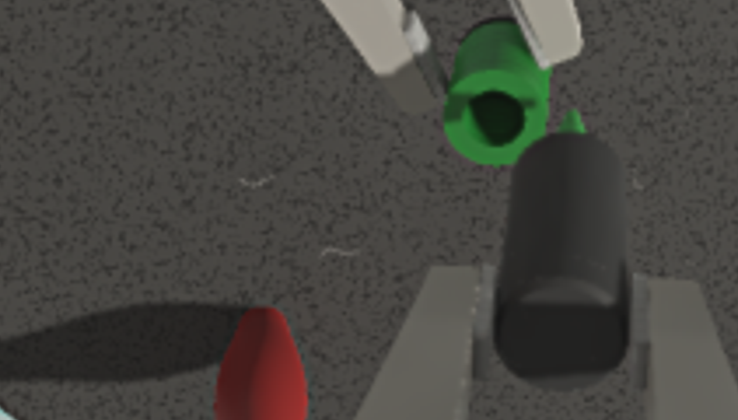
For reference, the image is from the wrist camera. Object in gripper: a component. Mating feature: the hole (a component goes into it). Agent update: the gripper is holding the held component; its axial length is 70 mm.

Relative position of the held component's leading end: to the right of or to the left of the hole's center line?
right
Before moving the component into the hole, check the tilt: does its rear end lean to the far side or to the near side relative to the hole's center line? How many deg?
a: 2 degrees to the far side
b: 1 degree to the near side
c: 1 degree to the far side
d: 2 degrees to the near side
a
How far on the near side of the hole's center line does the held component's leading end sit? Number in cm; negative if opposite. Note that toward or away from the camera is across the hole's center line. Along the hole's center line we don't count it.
0.46
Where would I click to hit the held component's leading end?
(572, 115)
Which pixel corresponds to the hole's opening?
(494, 118)
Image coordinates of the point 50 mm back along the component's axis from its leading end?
(564, 262)
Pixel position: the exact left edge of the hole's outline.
(463, 115)
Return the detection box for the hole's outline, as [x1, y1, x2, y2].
[463, 89, 525, 146]
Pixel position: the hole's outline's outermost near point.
(496, 89)
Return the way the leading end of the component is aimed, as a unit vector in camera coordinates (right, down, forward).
[0.11, -0.45, 0.89]
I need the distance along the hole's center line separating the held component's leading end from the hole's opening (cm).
0.56 cm
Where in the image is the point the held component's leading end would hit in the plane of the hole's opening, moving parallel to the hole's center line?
(572, 102)
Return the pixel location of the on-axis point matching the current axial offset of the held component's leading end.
(492, 131)
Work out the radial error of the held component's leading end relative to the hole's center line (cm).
1.45 cm
